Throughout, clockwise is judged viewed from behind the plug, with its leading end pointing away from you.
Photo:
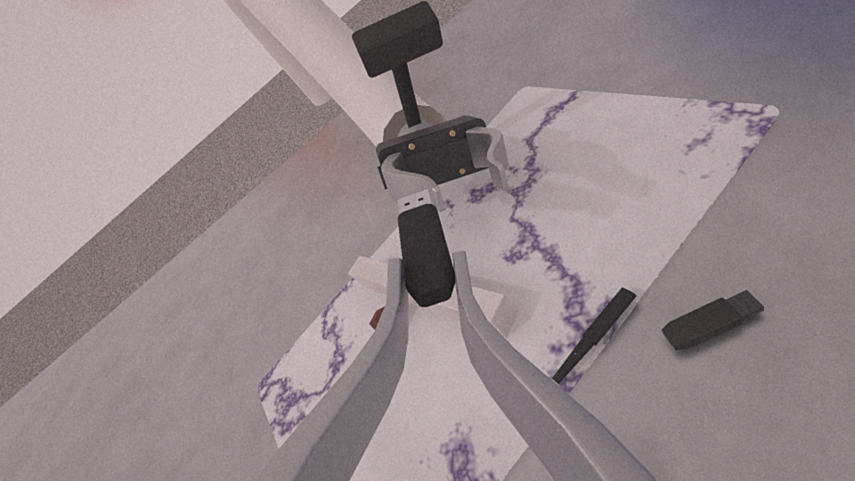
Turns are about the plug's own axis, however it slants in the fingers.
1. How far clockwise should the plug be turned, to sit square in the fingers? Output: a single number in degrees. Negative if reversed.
11.9
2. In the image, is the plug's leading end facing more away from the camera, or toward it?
Away
